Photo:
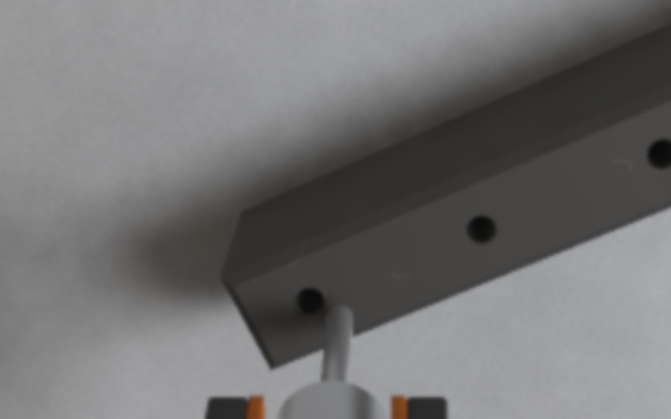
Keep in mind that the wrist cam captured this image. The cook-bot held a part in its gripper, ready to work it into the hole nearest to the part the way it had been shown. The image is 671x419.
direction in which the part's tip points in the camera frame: [-0.01, -0.48, 0.88]
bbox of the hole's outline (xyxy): [295, 288, 323, 314]

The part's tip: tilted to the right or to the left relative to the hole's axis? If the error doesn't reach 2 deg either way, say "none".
none
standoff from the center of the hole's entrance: 2 mm
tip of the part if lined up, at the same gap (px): [309, 306]
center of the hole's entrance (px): [309, 301]

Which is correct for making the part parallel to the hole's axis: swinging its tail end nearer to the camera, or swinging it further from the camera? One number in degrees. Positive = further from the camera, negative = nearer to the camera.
0

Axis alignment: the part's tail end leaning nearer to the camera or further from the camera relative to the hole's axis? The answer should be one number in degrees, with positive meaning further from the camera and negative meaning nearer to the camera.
0
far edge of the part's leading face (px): [338, 328]

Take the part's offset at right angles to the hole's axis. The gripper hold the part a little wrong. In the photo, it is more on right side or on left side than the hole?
Right side

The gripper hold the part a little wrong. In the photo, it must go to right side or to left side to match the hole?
Left side
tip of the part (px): [339, 316]
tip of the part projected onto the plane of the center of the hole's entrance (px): [340, 311]

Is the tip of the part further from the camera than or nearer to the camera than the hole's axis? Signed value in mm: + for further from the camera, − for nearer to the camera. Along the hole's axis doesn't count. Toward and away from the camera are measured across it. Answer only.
1

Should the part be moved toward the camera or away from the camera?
toward the camera
